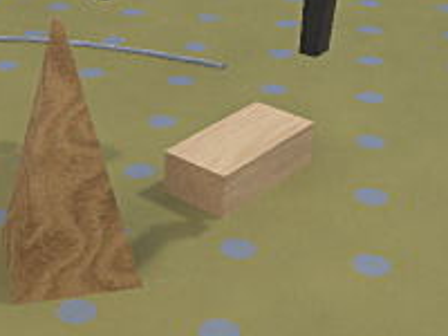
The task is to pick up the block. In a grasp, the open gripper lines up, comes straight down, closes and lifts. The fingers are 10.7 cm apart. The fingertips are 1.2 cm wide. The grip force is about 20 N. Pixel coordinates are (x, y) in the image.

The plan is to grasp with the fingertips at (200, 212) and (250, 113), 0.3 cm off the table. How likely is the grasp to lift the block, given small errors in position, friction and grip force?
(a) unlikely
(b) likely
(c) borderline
a
